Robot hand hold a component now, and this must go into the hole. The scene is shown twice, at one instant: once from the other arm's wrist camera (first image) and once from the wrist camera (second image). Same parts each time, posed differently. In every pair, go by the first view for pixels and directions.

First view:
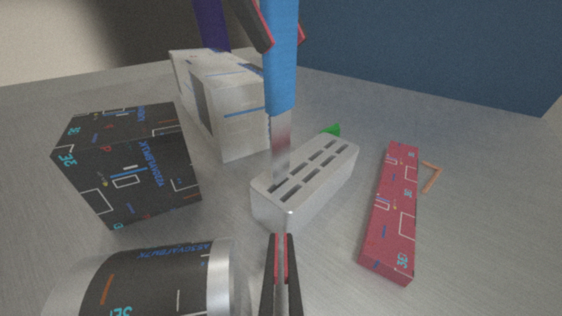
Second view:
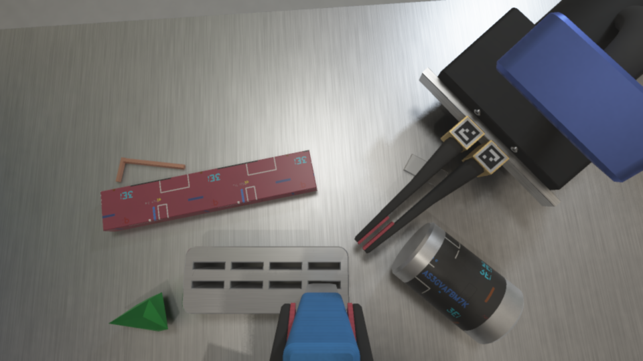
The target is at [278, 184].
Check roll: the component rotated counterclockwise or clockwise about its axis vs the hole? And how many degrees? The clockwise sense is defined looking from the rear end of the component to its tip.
0.0°
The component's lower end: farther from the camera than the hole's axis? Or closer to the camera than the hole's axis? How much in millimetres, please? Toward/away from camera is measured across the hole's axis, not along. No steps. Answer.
1 mm farther
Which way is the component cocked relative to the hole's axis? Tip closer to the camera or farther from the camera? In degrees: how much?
0.7° closer
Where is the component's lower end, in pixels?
[280, 181]
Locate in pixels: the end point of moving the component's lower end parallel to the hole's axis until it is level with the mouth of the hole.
[280, 183]
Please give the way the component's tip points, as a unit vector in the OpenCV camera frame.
[0.00, 0.80, 0.60]

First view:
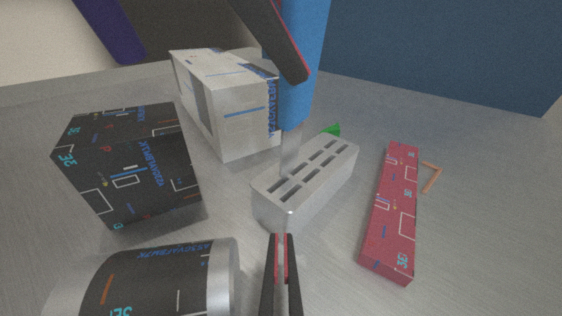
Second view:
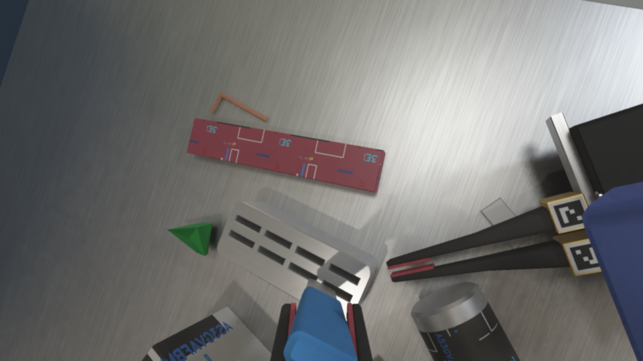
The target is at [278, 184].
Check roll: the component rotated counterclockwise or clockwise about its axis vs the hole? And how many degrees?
1.0° clockwise
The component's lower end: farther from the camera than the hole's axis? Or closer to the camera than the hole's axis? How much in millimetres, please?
8 mm farther
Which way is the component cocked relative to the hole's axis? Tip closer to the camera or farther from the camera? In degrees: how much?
17.2° farther
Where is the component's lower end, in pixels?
[287, 174]
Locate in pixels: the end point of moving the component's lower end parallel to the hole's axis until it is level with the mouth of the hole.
[287, 177]
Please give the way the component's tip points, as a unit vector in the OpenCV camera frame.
[-0.03, 0.58, 0.81]

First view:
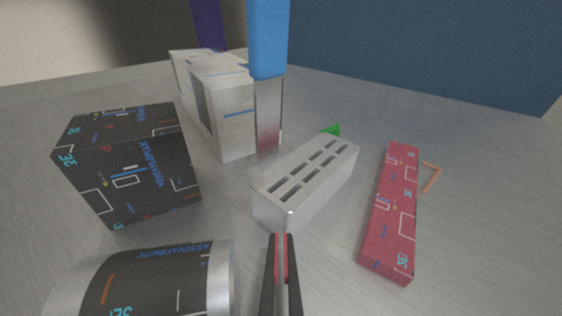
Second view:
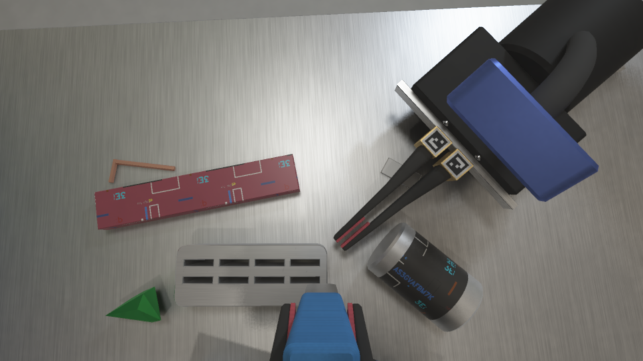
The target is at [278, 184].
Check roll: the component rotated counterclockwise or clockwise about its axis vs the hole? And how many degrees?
0.0°
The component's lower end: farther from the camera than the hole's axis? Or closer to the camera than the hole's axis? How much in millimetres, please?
9 mm closer
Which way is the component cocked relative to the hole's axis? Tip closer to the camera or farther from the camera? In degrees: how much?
0.5° closer
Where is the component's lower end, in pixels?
[267, 167]
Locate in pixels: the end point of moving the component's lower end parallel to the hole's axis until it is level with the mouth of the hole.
[267, 192]
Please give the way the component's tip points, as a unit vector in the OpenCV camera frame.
[-0.04, 0.80, 0.60]

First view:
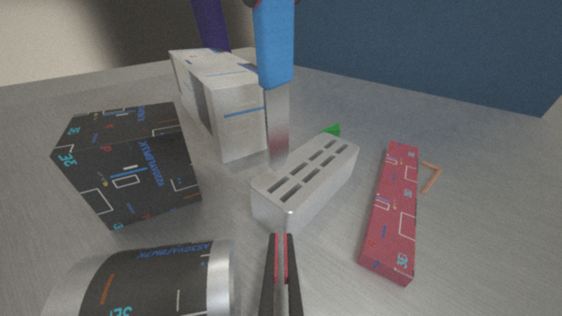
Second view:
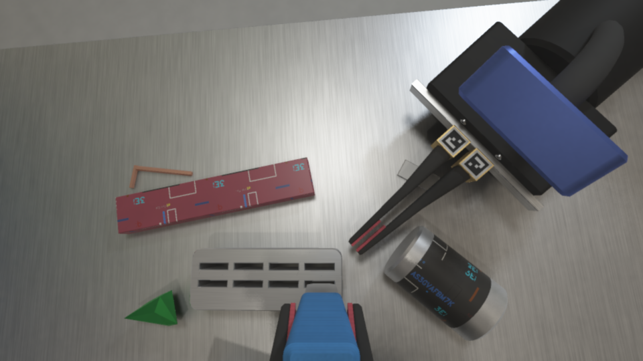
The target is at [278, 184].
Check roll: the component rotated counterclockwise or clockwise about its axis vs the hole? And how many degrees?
0.0°
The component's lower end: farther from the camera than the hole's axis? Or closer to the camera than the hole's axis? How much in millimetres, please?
3 mm closer
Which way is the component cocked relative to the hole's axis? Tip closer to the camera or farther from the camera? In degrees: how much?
1.3° farther
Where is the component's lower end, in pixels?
[279, 167]
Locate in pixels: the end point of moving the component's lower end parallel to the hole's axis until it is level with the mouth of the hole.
[278, 187]
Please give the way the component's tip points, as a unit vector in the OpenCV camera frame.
[0.02, 0.78, 0.62]
